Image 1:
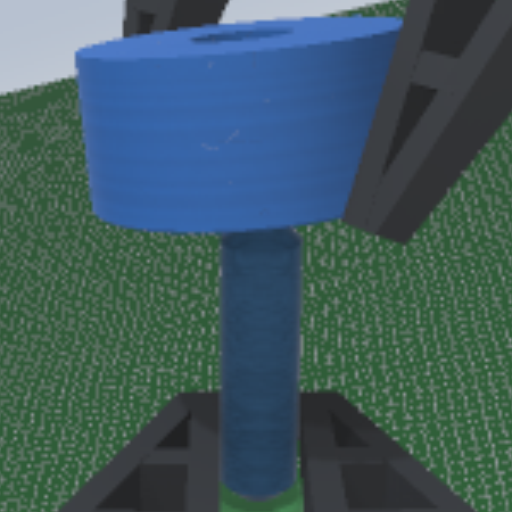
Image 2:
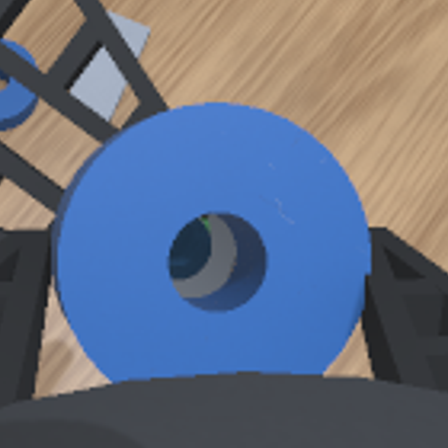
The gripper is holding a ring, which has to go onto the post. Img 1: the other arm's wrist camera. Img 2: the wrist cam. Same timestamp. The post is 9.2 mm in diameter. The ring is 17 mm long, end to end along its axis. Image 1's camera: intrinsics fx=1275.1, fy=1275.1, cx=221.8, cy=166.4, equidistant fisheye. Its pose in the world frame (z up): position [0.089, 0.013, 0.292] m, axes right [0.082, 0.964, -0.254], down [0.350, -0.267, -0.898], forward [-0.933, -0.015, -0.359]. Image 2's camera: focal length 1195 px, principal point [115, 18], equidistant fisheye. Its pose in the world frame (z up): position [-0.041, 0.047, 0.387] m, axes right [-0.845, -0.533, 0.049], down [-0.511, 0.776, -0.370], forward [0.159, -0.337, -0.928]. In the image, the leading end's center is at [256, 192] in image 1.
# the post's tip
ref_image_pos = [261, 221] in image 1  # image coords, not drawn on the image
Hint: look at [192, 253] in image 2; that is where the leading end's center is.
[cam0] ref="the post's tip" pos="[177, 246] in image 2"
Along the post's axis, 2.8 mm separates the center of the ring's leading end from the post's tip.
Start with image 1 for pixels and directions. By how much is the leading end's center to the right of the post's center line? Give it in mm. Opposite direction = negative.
-0.6
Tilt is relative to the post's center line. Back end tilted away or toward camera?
away
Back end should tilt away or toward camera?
toward
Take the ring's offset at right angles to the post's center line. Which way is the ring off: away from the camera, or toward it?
away
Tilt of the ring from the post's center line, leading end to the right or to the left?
Right
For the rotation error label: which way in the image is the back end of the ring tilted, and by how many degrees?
Left, 5.6°
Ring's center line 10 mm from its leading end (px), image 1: [247, 102]
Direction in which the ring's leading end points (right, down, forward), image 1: [0.09, 0.98, 0.19]
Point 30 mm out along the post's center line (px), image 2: [179, 264]
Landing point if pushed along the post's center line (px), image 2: [192, 252]
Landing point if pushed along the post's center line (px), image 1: [255, 215]
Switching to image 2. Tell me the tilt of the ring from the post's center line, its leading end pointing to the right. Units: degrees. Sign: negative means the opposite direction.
-8.4
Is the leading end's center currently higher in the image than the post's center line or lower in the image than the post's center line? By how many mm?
0.7 mm lower
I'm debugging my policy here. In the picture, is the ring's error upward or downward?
Downward
